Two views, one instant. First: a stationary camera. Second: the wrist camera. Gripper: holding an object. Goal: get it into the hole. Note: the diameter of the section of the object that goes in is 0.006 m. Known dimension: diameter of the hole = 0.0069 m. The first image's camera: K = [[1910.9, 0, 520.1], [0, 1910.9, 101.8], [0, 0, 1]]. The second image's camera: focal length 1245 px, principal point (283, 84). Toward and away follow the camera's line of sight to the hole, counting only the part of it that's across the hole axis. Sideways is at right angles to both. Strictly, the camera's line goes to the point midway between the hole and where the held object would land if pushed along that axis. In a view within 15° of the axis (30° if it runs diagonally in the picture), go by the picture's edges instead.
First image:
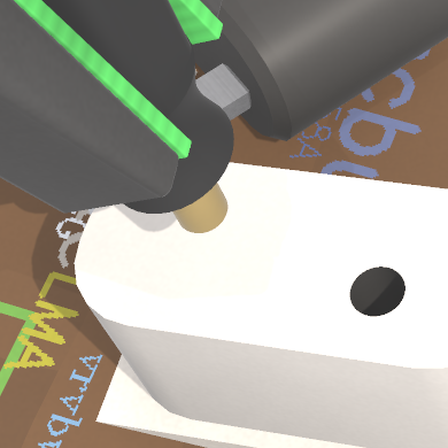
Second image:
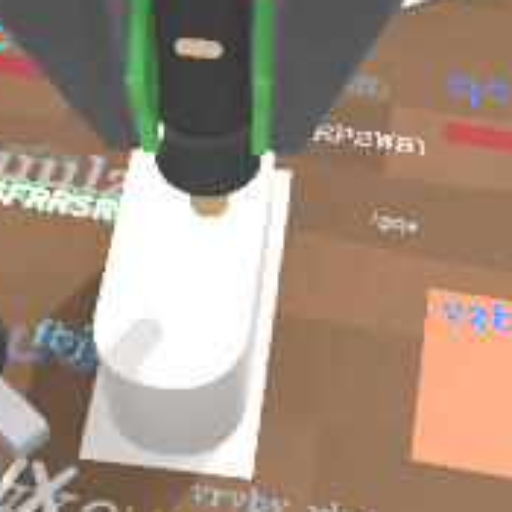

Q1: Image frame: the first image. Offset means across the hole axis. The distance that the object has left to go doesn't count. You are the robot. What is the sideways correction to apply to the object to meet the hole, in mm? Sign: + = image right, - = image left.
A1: +14.1 mm

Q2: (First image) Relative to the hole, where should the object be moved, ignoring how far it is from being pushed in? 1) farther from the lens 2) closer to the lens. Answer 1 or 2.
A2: 2

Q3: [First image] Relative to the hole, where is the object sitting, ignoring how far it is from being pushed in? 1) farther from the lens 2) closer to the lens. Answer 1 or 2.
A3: 1

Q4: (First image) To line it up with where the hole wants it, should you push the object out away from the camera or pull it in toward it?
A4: Pull in
